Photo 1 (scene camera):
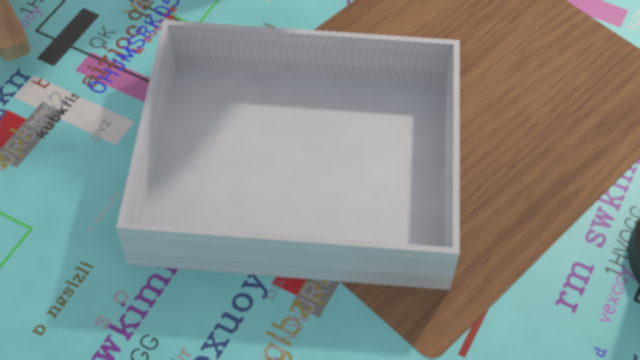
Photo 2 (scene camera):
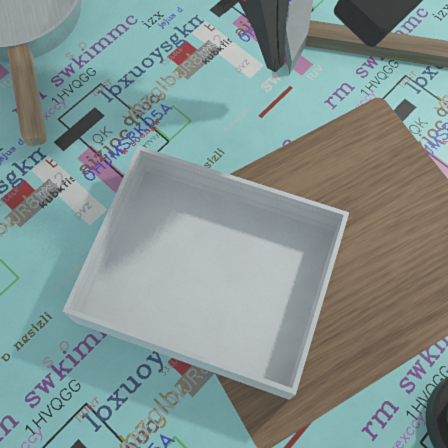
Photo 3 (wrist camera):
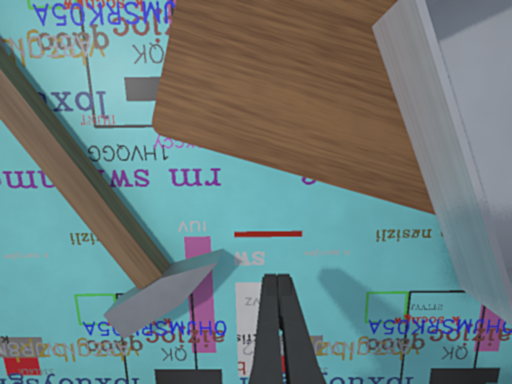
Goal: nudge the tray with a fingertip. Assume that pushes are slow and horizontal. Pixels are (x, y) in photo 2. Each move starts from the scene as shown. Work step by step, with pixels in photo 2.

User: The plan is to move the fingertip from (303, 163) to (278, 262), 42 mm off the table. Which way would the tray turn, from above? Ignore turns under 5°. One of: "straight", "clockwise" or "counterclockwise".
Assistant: Center of mass: (211, 270)
Looking along the push, its line passes 58 mm left of the center of mass.
Pushing on the left turns it clockwise.
Answer: clockwise

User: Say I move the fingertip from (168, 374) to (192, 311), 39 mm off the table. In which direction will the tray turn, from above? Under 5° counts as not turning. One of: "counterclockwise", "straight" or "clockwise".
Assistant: Center of mass: (211, 270)
The line of the push goes through the center of mass.
That leaves almost no lever to turn it.
Answer: straight

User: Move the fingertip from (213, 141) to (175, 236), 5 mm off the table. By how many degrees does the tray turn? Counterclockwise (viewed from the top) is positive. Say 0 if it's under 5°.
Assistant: Center of mass: (211, 270)
Looking along the push, its line passes 46 mm right of the center of mass.
Pushing on the right turns it counterclockwise.
Answer: 19
